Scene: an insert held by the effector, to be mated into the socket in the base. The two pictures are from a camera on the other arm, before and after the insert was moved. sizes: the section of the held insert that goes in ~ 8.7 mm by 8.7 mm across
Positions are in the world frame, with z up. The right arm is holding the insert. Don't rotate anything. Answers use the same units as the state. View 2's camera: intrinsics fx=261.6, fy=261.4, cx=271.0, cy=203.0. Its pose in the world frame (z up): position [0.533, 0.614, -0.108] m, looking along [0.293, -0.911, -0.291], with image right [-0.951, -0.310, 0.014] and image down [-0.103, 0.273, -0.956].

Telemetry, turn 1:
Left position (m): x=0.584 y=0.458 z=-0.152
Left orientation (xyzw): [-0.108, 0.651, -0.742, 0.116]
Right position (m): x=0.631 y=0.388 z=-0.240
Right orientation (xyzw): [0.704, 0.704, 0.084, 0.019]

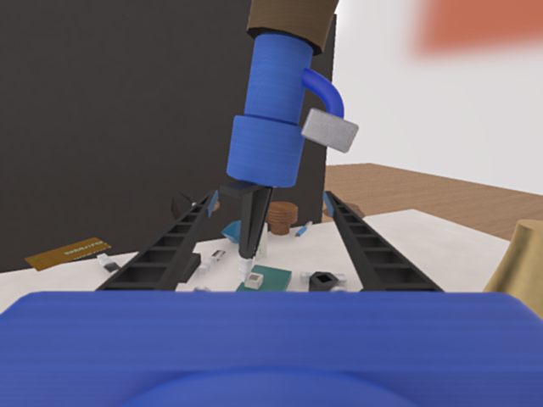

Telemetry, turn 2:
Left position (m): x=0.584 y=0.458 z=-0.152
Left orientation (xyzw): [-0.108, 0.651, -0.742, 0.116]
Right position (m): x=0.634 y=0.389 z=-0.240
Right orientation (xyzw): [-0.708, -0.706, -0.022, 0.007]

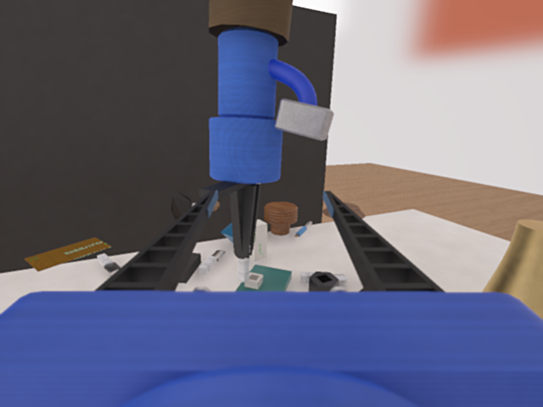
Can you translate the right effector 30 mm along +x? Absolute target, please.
x=0.664 y=0.389 z=-0.240
